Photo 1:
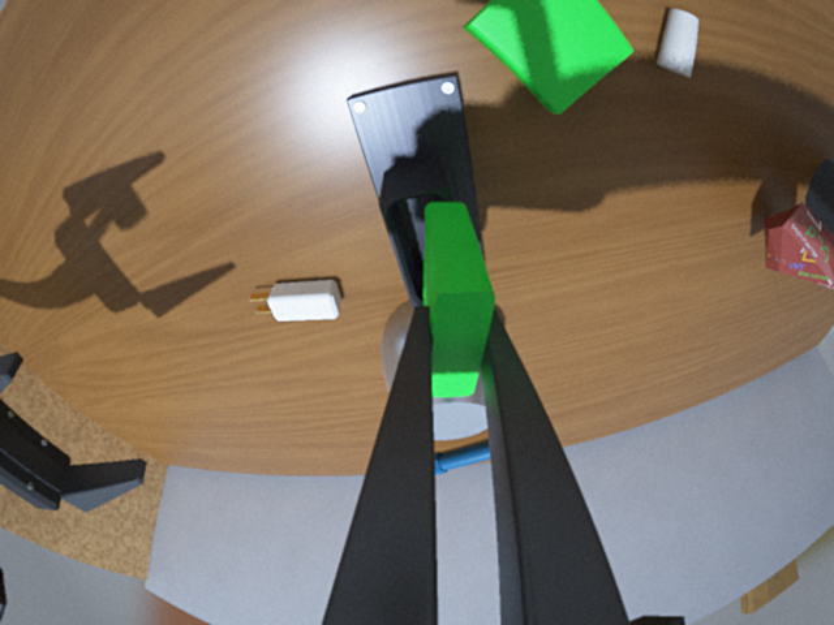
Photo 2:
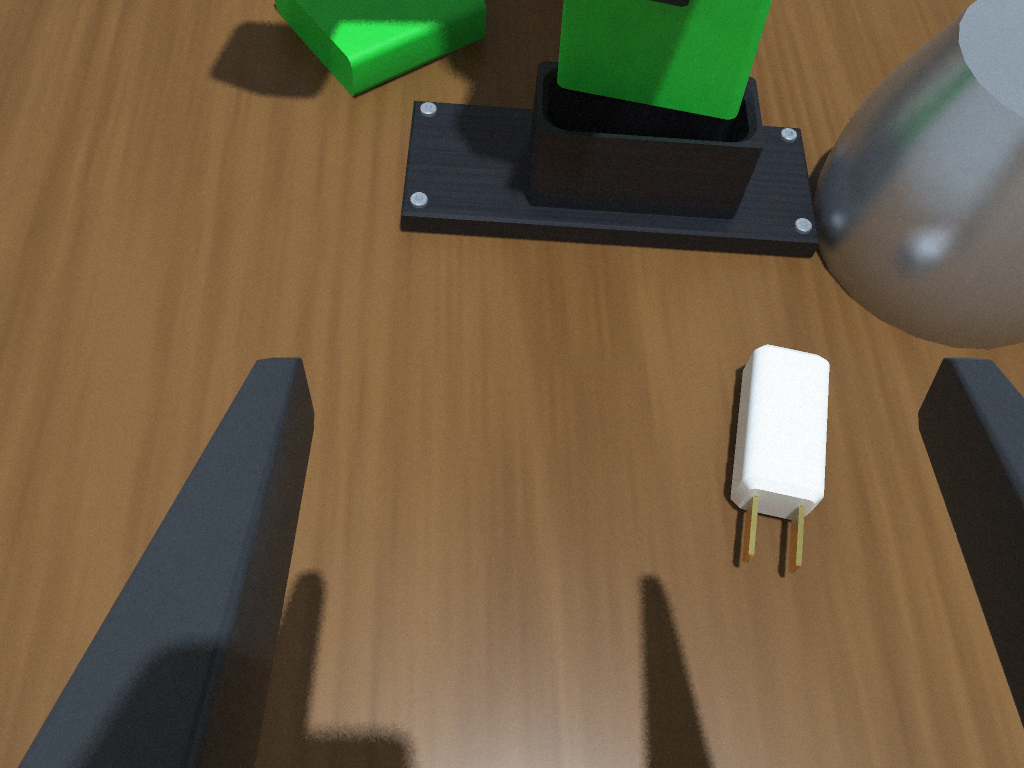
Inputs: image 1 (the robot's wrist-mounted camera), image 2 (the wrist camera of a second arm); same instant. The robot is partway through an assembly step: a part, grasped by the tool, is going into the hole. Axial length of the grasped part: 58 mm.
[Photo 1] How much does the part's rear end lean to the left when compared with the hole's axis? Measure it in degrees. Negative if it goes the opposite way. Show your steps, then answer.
Leading end at (443, 256)
50 mm back along its center line: (455, 337)
If it were straight, that would be at (454, 341)
The difference has a component of 1.6 px to the right
At about 2.78 px/mm, that's 1.6 / 2.78 = 0.6 mm
Its rear end leans asin(0.6 / 50) = 1° that way, so its leading end points to the left
Answer: -1
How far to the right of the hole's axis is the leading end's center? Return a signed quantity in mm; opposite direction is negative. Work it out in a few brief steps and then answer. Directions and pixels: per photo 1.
Leading end at (443, 256), hole at (428, 257)
Gap along the axis ≈ 1.4 mm
Pushed straight in, it lands at (443, 254)
Its miss has a component of 14.3 px to the right
Scale that way ≈ 2.12 px/mm
Offset = 14.3 / 2.12 = 6.7 mm
Answer: +6.7
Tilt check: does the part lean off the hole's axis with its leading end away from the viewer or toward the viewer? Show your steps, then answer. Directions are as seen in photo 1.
If it were straight, the part would be seen about 38° from end-on
It's seen about 35° from end-on
Its rear end leans 38 - 35 = 3° toward the viewer, so its leading end points away from the viewer
Answer: Away
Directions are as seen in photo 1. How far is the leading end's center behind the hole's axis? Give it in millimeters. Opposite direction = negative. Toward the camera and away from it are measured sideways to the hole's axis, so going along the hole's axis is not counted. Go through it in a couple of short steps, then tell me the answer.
Photo 1: leading end at (443, 256), hole at (428, 257)
Photo 2: leading end at (649, 84), hole at (649, 103)
Let g be the gap along the axis, d the offset away from photo 1's camera, and s the offset to the right in photo 1
s ≈ 6.7 mm
In photo 1 it looks 0.3 mm out along the axis: 0.61 g + 0.79 d - 0.03 s = 0.3
In photo 2 it looks -1.4 mm across the axis (right is positive): 0.99 d - 0.13 s = -1.4
Solving: g = 1.5 mm, d = -0.5 mm
Answer: -0.5
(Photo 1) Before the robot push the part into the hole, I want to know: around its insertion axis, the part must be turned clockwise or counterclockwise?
Counterclockwise
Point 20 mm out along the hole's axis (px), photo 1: (431, 285)
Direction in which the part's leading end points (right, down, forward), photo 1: [-0.03, -0.70, 0.71]
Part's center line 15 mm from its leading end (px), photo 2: (657, 44)
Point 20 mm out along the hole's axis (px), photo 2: (662, 51)
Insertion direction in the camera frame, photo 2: [-0.07, 0.50, 0.86]
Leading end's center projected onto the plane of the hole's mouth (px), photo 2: (648, 88)
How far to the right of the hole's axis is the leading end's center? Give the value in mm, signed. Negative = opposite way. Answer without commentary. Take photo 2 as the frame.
-1.4
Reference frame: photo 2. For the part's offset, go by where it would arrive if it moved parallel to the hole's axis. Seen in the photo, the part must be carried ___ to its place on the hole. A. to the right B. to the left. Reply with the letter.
A
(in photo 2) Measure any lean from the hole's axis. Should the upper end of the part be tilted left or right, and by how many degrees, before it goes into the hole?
Right, 3 degrees
